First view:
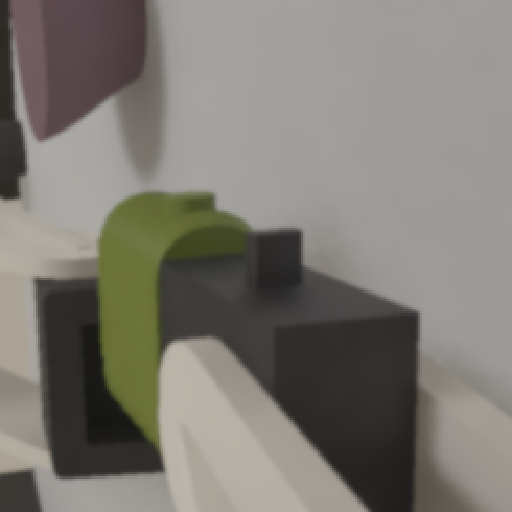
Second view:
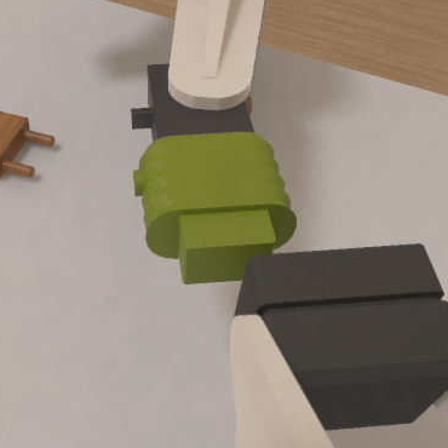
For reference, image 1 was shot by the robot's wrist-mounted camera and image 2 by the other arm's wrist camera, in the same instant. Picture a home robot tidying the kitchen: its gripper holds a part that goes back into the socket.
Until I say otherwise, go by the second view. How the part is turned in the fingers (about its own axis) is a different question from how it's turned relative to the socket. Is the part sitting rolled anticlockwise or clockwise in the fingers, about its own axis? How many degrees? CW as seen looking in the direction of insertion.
1 degree clockwise
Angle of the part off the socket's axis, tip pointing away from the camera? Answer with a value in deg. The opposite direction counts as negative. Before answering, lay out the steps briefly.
Tip at x=228, y=264
50 mm back along its center line: x=195, y=116
If it were straight, that would be at x=196, y=99
The difference has a component of 15.6 px further from the camera
At about 3.21 px/mm, that's 15.6 / 3.21 = 4.9 mm
Its back end leans asin(4.9 / 50) = 6° that way, so its tip points nearer to the camera
Answer: -6
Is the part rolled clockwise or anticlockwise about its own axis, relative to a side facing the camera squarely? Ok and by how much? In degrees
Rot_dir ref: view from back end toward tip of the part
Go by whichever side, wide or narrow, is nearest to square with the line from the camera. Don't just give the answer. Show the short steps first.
Across its tip, its midline runs from x=185, y=267 to x=270, y=261
Square to the camera, that would run from x=186, y=273 to x=270, y=254
So it's rolled about 13° anticlockwise
Answer: 13 degrees anticlockwise
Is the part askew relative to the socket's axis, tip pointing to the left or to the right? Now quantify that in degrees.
2 degrees right
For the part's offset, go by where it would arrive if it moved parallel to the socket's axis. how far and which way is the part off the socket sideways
16.0 mm left
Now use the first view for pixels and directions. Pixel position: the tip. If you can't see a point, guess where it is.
x=135, y=291
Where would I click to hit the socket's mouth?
x=126, y=383
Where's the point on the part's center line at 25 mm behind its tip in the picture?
x=190, y=332
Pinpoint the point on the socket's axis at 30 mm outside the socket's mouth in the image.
x=163, y=451
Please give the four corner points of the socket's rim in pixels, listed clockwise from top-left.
x=80, y=324, x=168, y=318, x=171, y=439, x=86, y=445
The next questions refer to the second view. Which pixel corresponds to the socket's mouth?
x=320, y=289
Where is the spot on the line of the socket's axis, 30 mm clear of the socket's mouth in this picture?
x=287, y=175
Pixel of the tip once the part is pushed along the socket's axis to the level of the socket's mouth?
x=234, y=297
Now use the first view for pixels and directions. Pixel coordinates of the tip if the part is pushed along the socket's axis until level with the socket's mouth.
x=127, y=281
